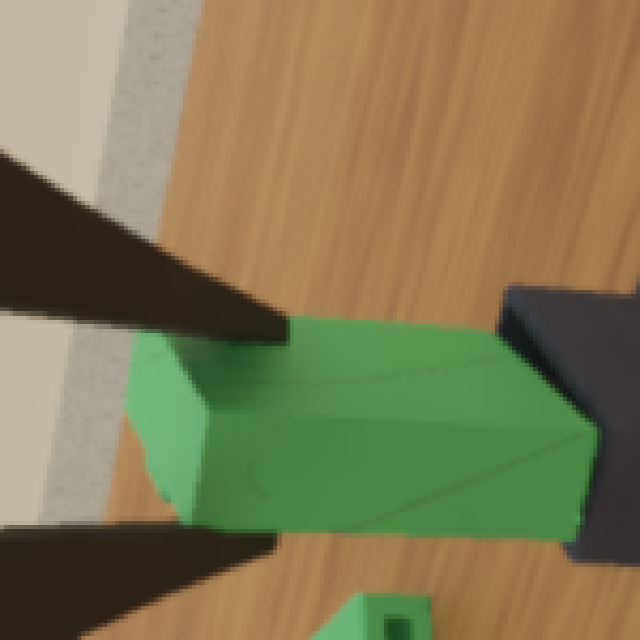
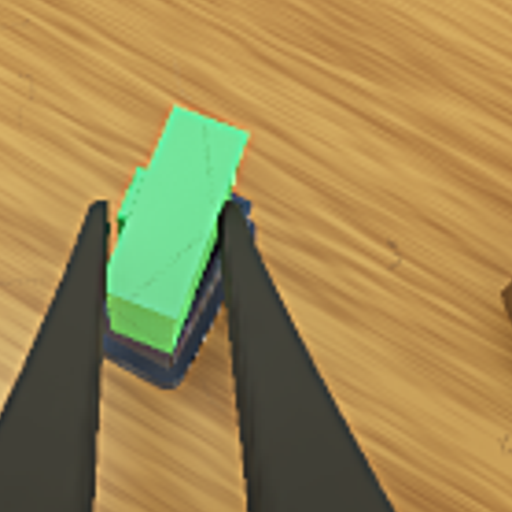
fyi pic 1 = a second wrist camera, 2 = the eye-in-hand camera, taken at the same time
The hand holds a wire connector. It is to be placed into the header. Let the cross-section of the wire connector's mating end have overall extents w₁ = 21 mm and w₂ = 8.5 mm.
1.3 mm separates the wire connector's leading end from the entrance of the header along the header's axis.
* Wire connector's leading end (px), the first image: (531, 429)
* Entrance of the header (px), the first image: (536, 415)
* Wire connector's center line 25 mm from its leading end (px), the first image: (211, 412)
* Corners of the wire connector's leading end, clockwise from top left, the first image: (491, 328), (601, 431), (577, 542), (471, 427)
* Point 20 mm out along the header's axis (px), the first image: (284, 397)
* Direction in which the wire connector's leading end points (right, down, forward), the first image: [0.95, 0.07, 0.29]
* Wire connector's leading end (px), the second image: (170, 270)
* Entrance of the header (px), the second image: (177, 256)
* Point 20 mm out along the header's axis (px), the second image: (185, 208)
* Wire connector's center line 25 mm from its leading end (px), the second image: (174, 218)
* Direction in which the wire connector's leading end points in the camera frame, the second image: [0.00, 0.30, 0.95]
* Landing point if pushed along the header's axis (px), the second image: (169, 272)
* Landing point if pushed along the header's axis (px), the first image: (547, 430)

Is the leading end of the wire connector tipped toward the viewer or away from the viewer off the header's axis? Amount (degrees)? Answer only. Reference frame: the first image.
Away, 2 deg

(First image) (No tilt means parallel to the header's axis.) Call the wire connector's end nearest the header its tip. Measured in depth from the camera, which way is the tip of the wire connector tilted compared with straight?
Away from the camera

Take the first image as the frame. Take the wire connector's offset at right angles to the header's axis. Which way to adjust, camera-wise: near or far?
Far.

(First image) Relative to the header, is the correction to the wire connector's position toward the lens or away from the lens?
Away from the lens

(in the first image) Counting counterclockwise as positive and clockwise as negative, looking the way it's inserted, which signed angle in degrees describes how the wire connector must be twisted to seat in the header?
-7°

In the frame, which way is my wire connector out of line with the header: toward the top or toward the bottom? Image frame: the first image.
bottom

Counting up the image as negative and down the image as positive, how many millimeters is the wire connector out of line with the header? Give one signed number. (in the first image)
+1.0 mm

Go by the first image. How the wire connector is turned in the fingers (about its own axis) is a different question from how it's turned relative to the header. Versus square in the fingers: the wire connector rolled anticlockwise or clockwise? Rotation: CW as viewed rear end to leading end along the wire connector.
Clockwise
